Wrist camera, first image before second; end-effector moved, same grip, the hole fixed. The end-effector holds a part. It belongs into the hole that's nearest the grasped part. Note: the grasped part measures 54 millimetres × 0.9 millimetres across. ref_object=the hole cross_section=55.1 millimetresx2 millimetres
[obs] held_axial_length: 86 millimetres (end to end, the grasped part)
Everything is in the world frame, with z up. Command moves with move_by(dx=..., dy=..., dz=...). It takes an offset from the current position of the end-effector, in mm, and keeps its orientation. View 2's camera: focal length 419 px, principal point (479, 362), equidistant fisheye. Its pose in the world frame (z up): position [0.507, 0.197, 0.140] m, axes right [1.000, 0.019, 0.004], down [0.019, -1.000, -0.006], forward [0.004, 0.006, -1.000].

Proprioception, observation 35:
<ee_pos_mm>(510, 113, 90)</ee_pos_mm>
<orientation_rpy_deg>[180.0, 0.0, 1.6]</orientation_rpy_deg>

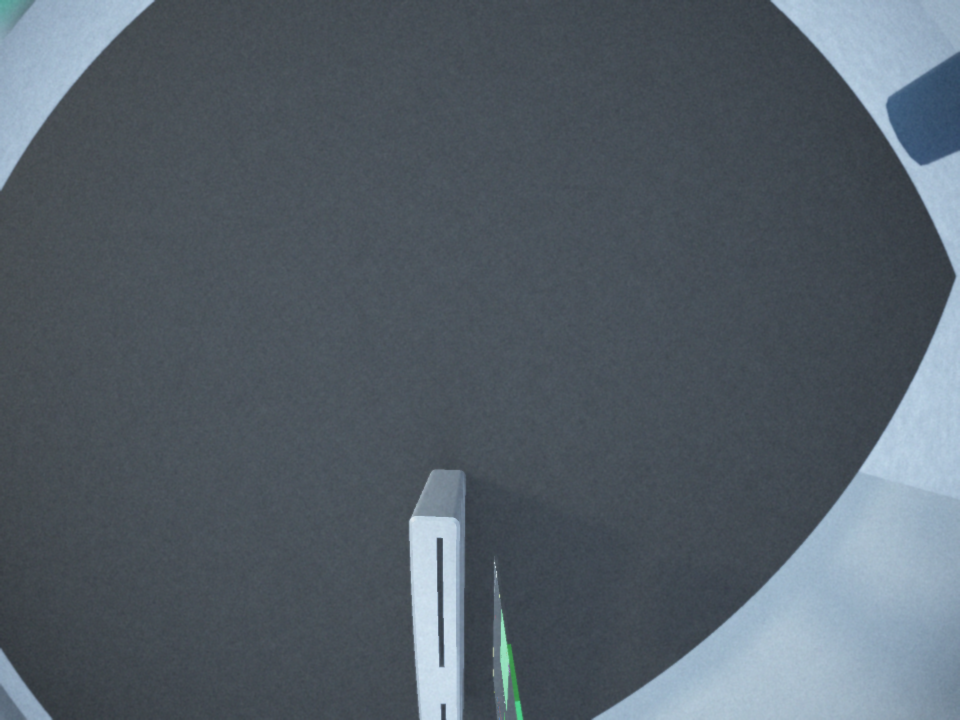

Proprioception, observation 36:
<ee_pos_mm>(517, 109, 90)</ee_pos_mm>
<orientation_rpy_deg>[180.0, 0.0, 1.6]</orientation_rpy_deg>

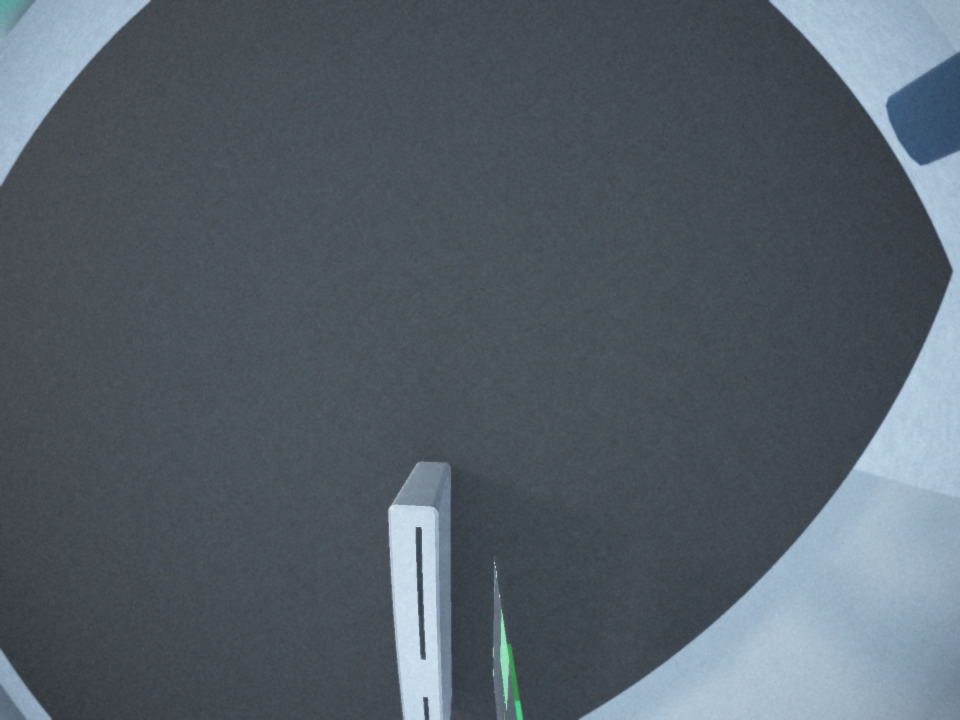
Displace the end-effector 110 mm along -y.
move_by(dx=0, dy=-110, dz=0)
